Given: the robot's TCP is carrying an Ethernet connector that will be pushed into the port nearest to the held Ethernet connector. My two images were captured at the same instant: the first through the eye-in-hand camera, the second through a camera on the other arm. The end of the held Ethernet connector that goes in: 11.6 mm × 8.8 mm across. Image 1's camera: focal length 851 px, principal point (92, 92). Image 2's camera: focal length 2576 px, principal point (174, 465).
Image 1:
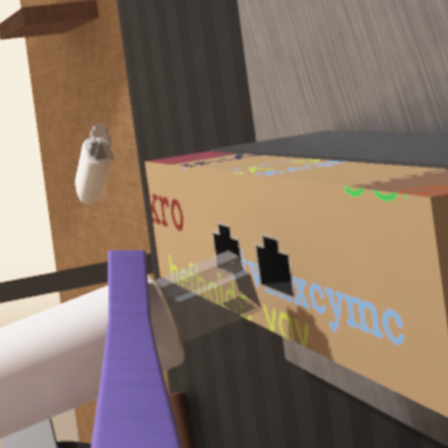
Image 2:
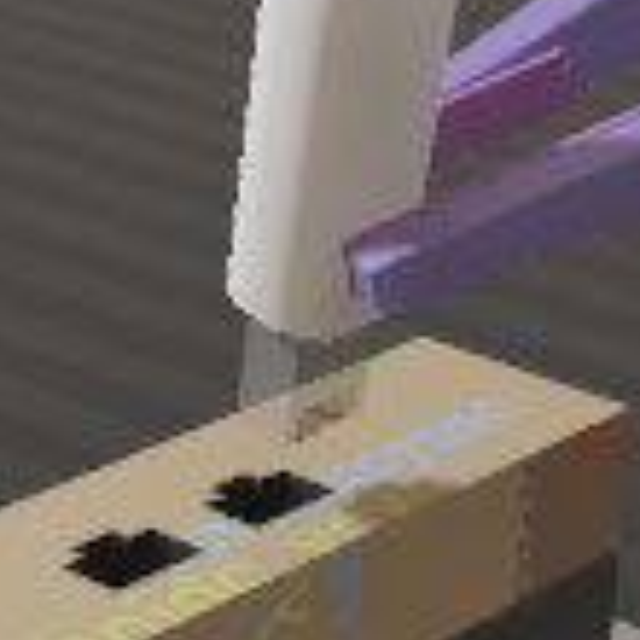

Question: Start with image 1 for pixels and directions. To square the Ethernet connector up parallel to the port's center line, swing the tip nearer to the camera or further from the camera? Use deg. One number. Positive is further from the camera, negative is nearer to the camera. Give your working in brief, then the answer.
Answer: If it were straight, the Ethernet connector would be seen about 66° from end-on
It's seen about 77° from end-on
Its rear end leans 77 - 66 = 11° further from the camera, so its tip points nearer to the camera
Answer: 11

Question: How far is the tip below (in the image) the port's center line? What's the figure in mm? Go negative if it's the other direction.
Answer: 1.1

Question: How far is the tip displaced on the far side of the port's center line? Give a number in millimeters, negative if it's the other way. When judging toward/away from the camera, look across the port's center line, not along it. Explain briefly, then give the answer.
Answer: Image 1: tip at (244, 283), port at (274, 270)
Image 2: tip at (299, 415), port at (269, 498)
Let g be the gap along the axis, d the offset away from image 1's camera, and s the offset downward in image 1
s ≈ 1.1 mm
In image 1 it looks 5.4 mm out along the axis: 0.9 g + 0.43 d = 5.4
In image 2 it looks 8.5 mm out along the axis: 0.9 g - 0.38 d - 0.19 s = 8.5
Solving: g = 8.0 mm, d = -4.1 mm
Answer: -4.1

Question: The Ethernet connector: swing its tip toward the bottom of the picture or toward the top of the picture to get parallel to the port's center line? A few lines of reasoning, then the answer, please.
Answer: Tip at (244, 283)
30 mm back along its center line: (81, 349)
If it were straight, that would be at (77, 318)
The difference has a component of 31.9 px toward the bottom of the picture
At about 6.32 px/mm, that's 31.9 / 6.32 = 5.0 mm
Its rear end leans asin(5.0 / 30) = 10° that way, so its tip points toward the top of the picture
Answer: Down
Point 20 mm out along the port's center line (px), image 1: (170, 291)
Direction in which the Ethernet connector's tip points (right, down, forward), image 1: [0.93, -0.33, 0.15]
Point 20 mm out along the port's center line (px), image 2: (276, 313)
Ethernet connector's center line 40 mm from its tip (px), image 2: (349, 66)
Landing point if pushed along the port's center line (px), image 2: (296, 486)
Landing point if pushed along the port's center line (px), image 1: (285, 274)

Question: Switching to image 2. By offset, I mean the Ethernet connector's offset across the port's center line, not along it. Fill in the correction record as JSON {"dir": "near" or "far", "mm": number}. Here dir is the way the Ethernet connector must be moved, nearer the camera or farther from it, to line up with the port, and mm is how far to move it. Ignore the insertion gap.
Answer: {"dir": "near", "mm": 3.1}

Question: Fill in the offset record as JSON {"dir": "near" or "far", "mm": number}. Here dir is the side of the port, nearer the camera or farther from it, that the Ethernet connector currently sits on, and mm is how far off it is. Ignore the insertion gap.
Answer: {"dir": "far", "mm": 3.1}
